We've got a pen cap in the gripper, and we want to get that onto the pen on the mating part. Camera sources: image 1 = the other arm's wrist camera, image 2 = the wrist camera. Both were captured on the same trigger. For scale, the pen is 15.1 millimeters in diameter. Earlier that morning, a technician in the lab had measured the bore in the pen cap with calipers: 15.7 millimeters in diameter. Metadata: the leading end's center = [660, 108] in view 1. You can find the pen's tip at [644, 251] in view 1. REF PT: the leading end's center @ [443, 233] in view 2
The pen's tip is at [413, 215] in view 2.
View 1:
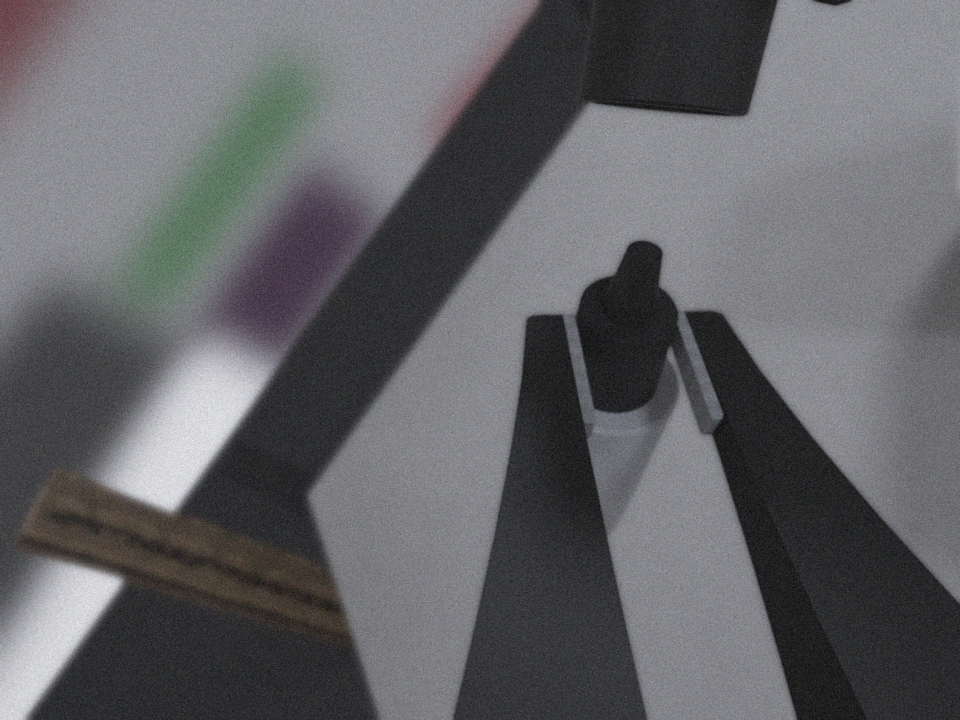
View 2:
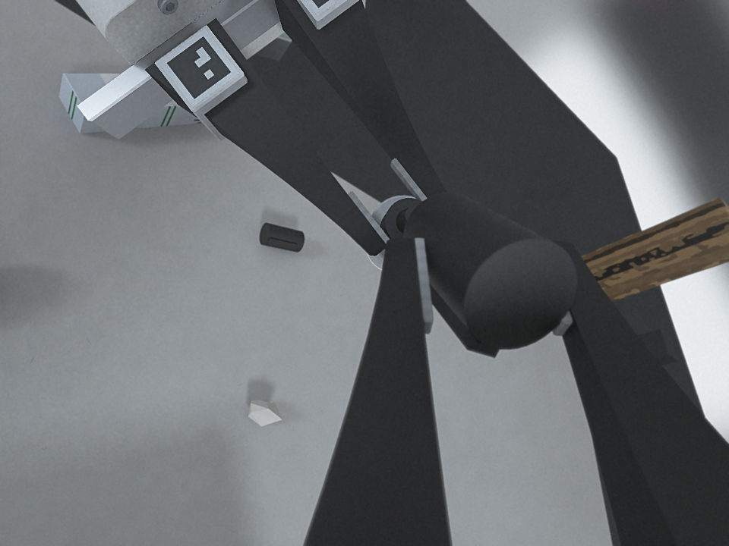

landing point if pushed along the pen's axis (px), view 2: [432, 241]
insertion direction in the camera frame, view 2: [-0.01, 0.05, 1.00]
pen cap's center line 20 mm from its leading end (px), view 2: [484, 266]
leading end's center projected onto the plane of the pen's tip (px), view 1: [634, 211]
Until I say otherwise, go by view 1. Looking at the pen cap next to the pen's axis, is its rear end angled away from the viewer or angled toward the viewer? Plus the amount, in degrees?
away, 28°
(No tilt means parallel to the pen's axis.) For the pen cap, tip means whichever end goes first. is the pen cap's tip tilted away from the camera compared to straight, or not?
no
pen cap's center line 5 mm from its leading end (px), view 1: [670, 59]
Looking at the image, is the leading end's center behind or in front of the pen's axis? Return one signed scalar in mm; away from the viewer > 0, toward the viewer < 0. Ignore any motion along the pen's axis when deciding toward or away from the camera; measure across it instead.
8
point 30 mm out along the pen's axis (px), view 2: [434, 185]
